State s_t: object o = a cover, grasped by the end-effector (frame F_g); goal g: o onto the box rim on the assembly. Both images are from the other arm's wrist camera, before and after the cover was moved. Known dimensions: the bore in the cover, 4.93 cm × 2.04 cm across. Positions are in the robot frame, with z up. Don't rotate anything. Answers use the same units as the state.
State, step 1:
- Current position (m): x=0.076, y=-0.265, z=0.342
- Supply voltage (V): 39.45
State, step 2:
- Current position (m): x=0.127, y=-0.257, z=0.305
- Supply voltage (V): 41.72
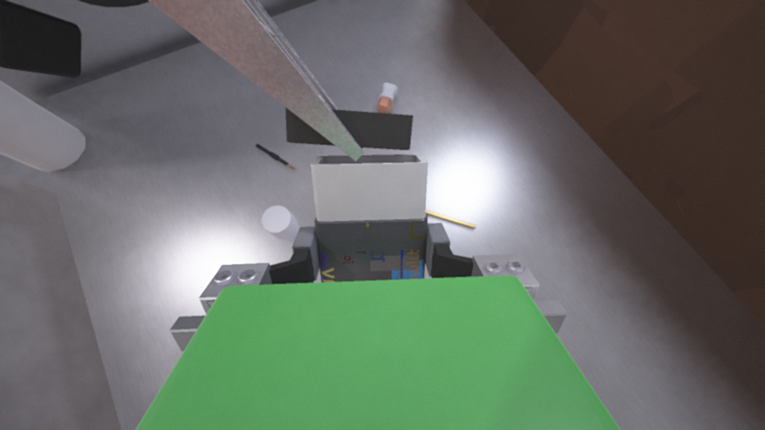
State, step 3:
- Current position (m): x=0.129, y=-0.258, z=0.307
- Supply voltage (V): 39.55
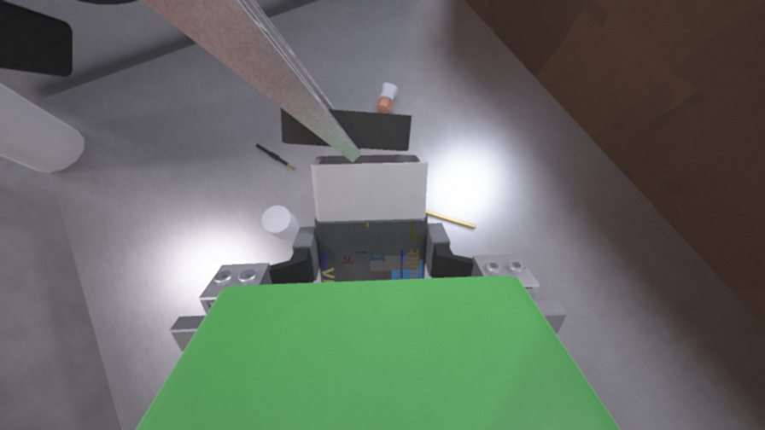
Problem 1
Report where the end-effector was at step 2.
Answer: x=0.127, y=-0.257, z=0.305
